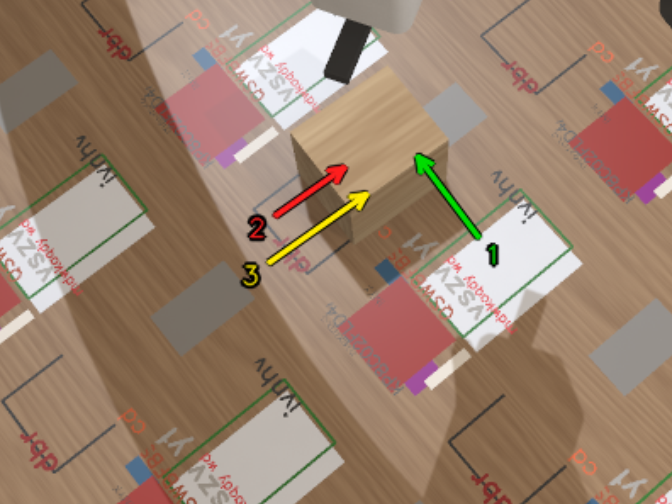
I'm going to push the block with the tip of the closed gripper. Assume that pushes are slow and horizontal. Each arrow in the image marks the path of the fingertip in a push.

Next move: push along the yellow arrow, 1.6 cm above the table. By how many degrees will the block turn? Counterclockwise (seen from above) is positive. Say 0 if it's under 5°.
18
